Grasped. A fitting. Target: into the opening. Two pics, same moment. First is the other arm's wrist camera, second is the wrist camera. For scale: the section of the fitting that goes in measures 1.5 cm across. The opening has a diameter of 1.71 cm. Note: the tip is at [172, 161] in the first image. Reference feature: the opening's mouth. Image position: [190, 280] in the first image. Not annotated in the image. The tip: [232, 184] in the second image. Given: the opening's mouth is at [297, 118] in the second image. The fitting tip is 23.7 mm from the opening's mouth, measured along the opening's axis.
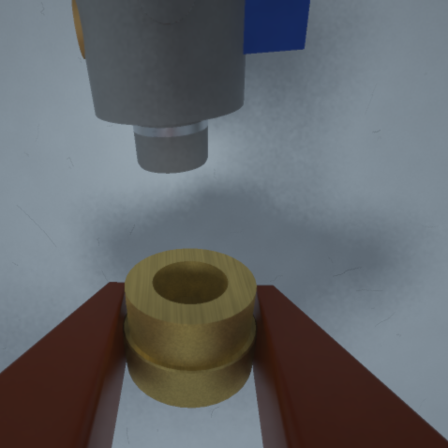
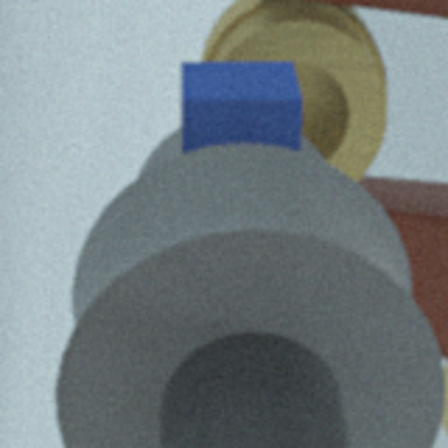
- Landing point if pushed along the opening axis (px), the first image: [174, 257]
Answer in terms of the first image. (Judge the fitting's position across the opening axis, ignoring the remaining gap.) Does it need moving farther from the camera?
No.
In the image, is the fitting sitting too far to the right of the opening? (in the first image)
No
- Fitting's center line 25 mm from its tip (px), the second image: [239, 262]
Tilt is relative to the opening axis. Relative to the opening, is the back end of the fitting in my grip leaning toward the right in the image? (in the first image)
No
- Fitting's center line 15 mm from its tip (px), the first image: [167, 82]
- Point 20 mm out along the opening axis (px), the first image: [191, 196]
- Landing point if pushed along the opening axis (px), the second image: [231, 134]
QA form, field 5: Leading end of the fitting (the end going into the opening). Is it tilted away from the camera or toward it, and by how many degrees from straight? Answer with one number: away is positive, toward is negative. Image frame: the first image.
2°
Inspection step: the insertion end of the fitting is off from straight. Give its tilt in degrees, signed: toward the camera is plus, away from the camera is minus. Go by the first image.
-2°
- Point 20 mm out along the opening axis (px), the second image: [304, 158]
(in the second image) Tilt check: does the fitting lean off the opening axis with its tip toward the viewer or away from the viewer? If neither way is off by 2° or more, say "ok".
Toward
